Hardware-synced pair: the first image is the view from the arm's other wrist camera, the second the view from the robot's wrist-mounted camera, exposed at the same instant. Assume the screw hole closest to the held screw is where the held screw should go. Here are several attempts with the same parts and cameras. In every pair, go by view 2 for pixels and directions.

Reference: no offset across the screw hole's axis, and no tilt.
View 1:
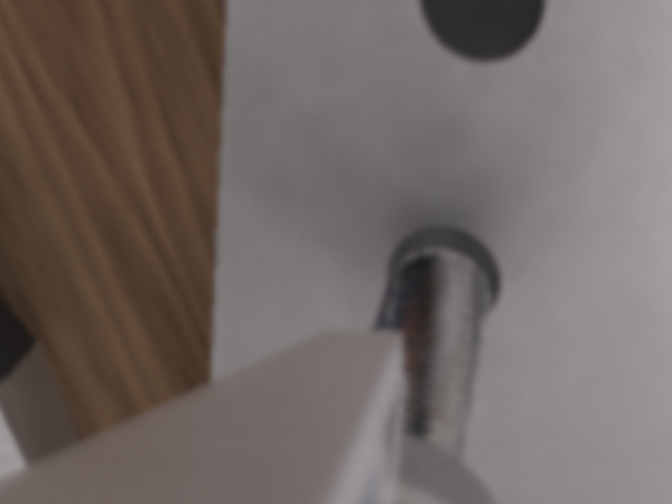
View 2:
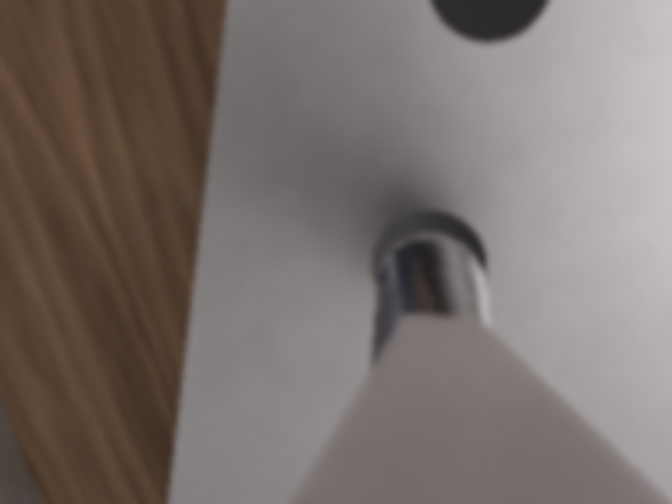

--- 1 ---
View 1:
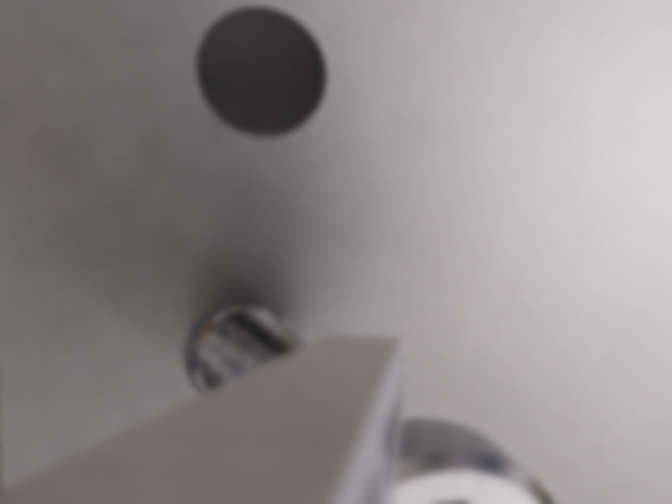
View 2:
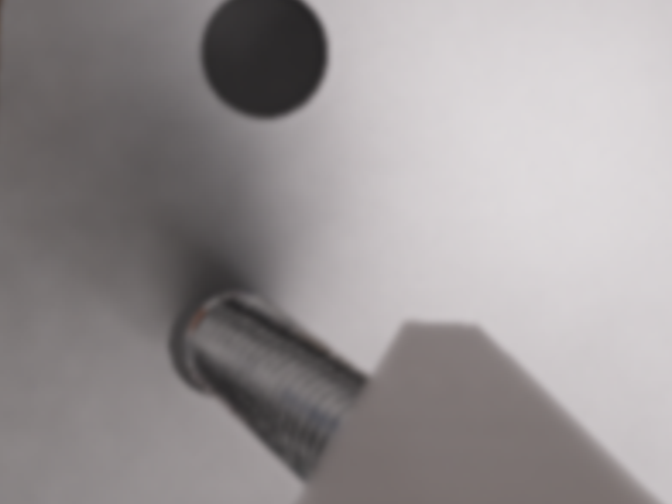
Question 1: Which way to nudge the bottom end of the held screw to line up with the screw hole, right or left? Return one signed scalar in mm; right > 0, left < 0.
-0.7
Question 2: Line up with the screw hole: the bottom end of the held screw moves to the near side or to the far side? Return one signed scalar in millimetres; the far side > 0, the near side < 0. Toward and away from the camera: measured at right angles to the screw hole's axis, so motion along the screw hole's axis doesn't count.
+1.4
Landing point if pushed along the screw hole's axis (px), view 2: [230, 331]

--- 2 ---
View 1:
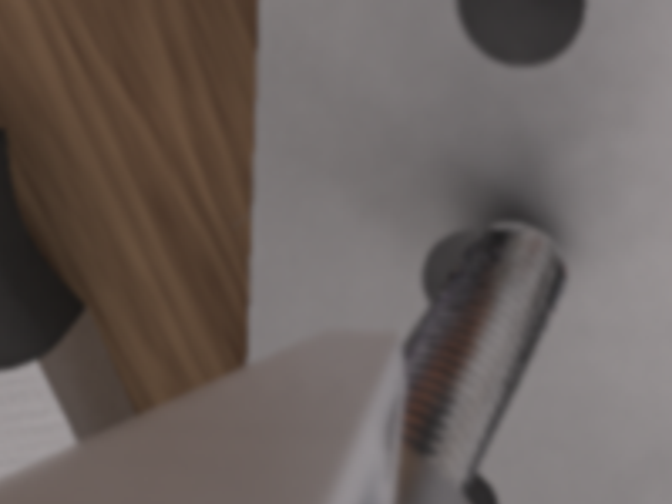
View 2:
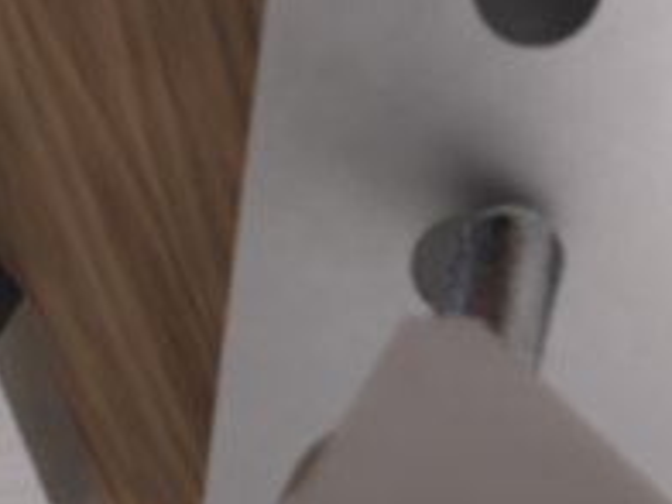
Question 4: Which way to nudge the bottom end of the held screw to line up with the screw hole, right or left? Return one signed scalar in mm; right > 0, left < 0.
-4.7
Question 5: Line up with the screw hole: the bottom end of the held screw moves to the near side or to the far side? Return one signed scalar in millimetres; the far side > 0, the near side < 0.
+2.9
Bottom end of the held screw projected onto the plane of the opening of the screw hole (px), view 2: [512, 246]

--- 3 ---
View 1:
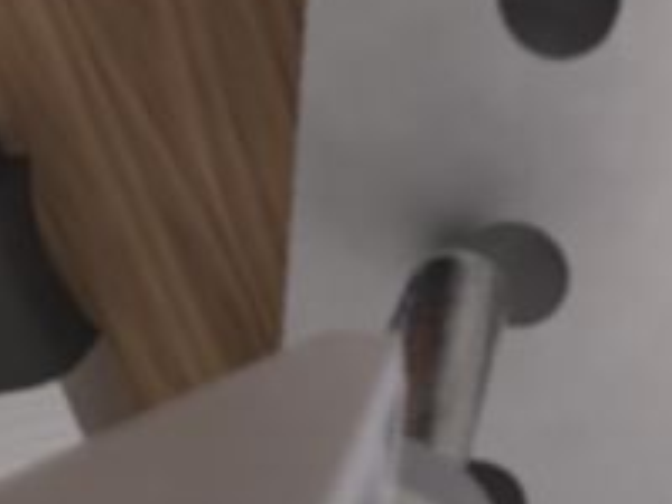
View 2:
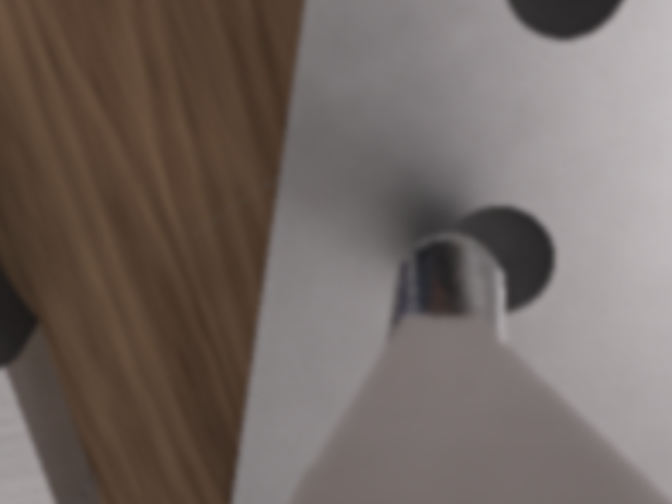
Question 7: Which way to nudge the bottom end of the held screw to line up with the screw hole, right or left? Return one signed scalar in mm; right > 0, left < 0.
+5.6
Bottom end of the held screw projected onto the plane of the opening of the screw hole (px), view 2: [449, 261]
